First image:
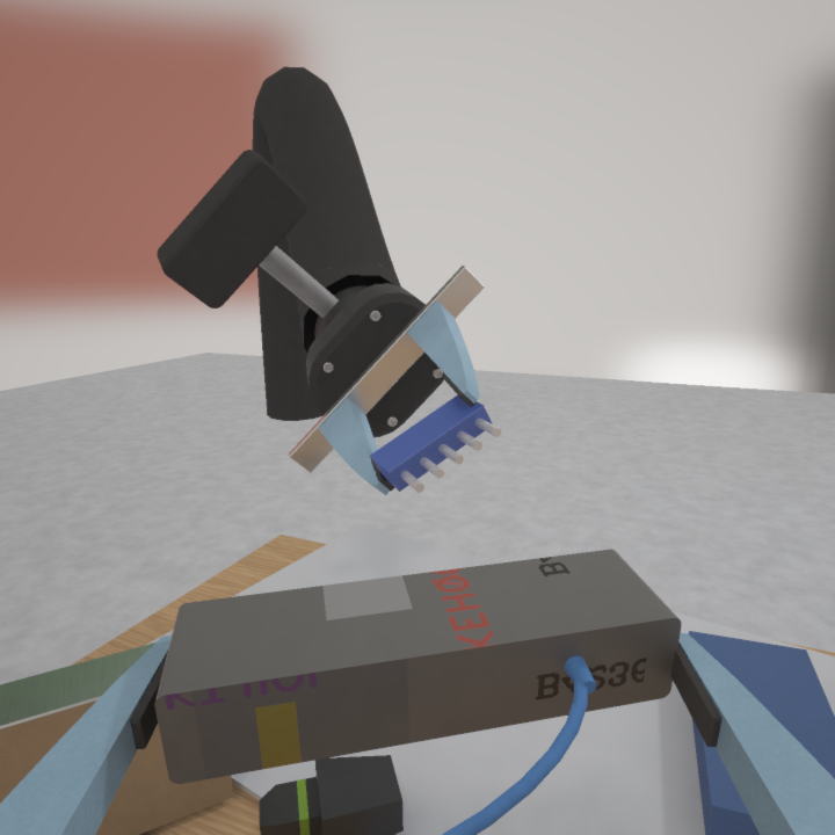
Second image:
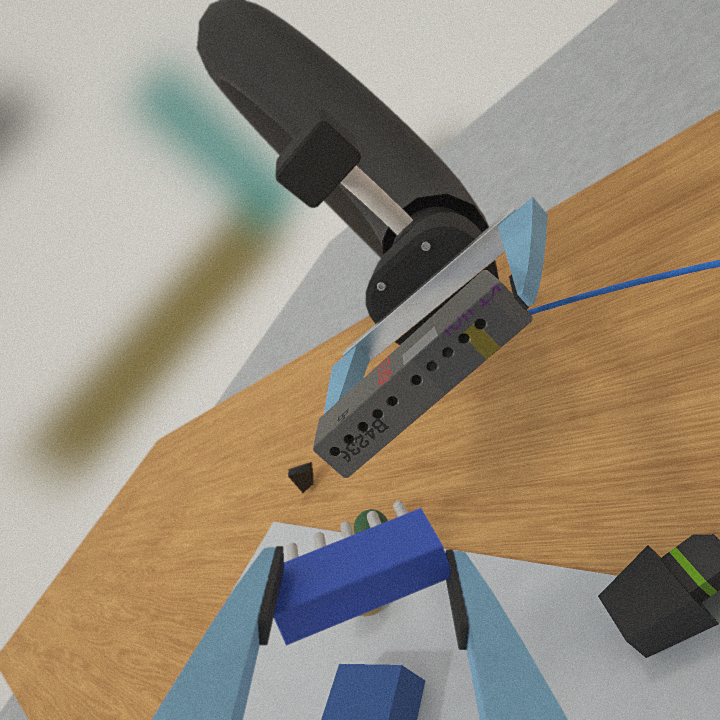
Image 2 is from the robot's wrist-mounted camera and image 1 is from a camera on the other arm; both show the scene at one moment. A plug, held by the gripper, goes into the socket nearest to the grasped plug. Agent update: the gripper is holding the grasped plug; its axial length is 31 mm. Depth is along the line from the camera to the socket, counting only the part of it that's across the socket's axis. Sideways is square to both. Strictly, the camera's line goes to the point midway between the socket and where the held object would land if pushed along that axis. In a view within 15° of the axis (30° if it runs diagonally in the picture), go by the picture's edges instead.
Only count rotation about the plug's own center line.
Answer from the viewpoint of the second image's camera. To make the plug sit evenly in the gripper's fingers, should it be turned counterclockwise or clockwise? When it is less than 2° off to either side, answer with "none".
clockwise
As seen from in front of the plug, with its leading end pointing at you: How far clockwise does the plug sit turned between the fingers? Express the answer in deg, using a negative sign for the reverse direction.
19
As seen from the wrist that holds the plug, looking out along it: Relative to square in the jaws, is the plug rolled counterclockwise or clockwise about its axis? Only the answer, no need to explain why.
counterclockwise
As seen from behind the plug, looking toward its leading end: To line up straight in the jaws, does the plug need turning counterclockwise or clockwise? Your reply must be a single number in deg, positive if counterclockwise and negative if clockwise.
-19
